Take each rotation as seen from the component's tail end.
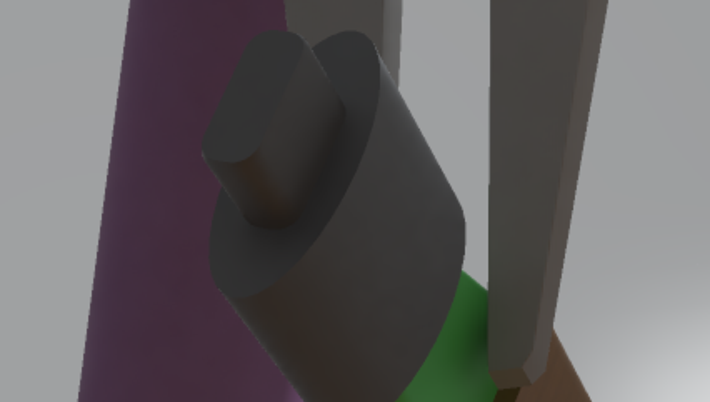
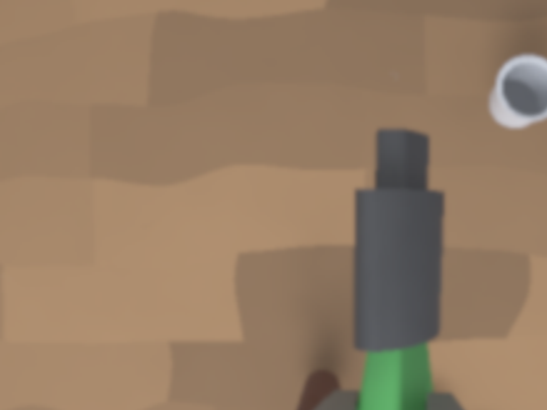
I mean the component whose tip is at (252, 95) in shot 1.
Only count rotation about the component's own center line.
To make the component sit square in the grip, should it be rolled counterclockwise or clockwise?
clockwise

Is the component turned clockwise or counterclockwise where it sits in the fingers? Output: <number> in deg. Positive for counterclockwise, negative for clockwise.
20.6

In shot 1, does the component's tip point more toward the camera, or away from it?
toward
